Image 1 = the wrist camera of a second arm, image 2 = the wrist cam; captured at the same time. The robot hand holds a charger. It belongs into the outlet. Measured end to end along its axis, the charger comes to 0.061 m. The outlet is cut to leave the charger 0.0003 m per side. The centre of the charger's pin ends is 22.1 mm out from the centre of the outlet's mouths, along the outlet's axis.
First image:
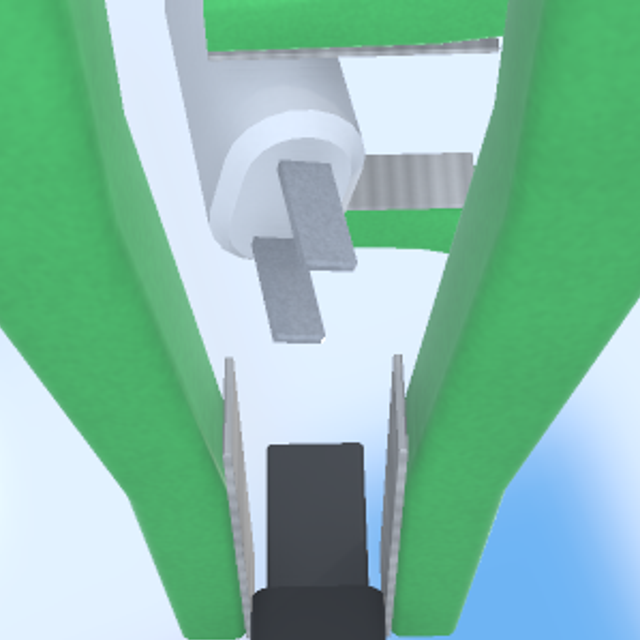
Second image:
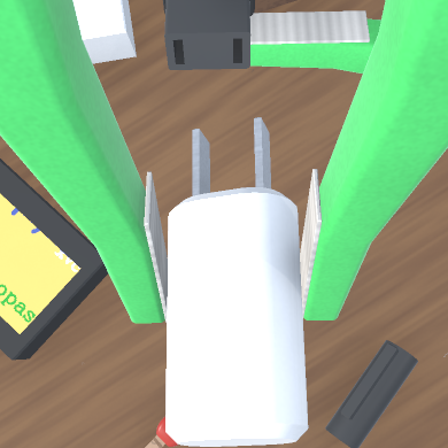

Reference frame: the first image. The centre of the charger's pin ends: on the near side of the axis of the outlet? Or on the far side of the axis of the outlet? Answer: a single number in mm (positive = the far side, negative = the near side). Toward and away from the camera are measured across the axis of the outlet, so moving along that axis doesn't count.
-4.6
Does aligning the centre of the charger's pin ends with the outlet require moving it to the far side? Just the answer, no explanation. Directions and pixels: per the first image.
Yes
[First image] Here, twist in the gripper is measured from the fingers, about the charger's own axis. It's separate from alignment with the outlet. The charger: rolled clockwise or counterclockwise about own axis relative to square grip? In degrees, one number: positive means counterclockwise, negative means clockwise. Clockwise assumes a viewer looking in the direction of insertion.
17
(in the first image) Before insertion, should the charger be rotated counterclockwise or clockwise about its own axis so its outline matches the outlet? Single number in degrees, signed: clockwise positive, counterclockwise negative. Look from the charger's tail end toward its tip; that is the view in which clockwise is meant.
17
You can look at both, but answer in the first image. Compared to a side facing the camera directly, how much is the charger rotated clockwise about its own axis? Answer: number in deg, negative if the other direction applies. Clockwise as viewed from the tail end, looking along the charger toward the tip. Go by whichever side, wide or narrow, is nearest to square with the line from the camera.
-25
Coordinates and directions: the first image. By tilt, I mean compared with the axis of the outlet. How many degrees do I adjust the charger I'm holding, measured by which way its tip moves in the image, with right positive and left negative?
-10°
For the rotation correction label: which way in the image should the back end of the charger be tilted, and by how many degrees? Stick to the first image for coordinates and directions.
Right, 10°
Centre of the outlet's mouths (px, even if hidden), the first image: (315,488)
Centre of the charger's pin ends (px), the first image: (314,306)
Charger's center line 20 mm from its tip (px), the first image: (283,182)
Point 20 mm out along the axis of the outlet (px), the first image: (313,345)
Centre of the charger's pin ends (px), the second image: (231,129)
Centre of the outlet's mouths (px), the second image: (208,51)
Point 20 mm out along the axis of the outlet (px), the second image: (208,123)
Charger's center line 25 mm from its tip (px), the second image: (233,246)
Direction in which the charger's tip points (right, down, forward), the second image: [-0.01, -0.95, 0.30]
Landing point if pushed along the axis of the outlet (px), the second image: (229,50)
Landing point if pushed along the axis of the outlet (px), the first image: (317,466)
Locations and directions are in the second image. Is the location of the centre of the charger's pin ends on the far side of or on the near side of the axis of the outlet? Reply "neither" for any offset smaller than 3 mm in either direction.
neither
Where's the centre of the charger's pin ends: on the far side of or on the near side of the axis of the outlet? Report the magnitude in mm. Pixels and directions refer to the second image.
0.4 mm to the near side
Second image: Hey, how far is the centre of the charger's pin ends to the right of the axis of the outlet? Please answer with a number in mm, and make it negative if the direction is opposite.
4.6
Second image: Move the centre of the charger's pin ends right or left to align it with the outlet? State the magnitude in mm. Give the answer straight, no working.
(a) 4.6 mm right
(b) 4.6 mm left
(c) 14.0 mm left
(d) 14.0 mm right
b
